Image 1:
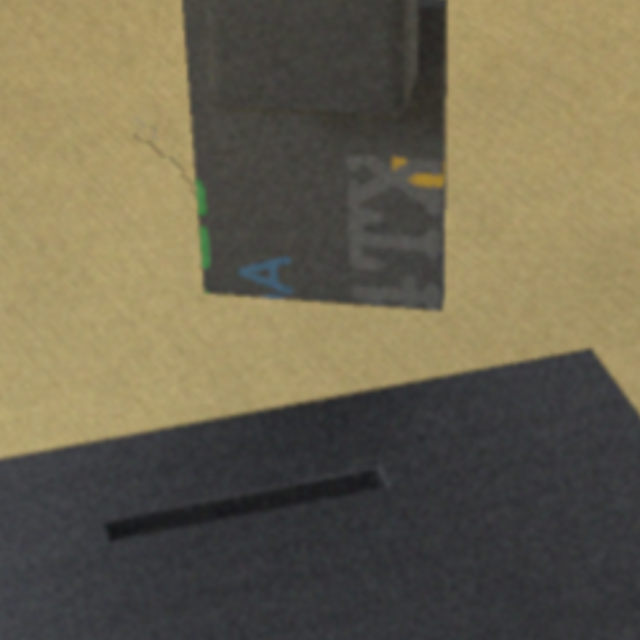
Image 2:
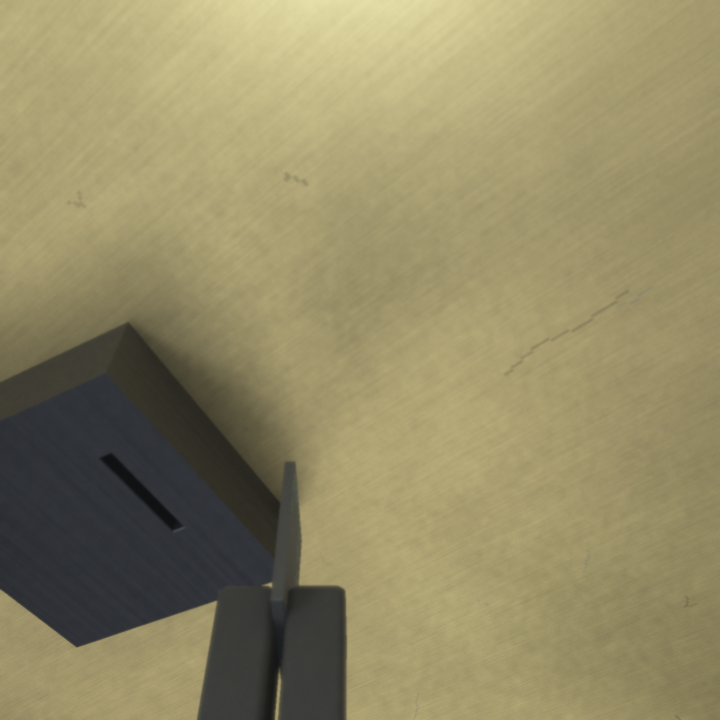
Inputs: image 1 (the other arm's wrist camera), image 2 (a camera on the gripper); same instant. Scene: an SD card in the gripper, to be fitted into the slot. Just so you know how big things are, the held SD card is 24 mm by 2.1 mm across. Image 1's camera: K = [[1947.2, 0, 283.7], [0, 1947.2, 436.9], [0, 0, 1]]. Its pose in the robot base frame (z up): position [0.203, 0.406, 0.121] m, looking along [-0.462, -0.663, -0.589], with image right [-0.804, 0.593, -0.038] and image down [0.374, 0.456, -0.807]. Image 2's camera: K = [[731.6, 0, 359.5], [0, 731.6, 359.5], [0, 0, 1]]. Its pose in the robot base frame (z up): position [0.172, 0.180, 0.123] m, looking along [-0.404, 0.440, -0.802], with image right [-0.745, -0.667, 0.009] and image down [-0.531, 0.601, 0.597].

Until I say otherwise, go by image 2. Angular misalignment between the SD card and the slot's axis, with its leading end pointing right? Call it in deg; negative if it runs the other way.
0
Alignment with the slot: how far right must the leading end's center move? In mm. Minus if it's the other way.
-30.6
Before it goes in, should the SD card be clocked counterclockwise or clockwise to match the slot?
counterclockwise
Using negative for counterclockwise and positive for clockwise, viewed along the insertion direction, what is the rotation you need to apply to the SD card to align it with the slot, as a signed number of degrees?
-27°
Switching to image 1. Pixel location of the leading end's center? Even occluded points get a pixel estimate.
(323, 298)
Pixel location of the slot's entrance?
(247, 502)
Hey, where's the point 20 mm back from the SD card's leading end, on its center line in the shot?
(317, 116)
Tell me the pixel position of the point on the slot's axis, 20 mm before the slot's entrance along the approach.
(234, 308)
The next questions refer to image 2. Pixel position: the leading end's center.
(293, 502)
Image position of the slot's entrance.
(143, 494)
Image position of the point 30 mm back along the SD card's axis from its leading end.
(282, 631)
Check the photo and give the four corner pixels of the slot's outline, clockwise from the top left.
(99, 458), (111, 453), (184, 527), (172, 531)
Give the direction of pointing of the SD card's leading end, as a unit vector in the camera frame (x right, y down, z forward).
[-0.01, -0.60, 0.80]
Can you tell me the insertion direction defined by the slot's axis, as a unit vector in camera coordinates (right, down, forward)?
[-0.01, -0.60, 0.80]
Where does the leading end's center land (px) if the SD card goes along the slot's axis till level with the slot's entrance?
(294, 496)
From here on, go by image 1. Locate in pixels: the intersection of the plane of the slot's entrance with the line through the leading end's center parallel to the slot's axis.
(323, 312)
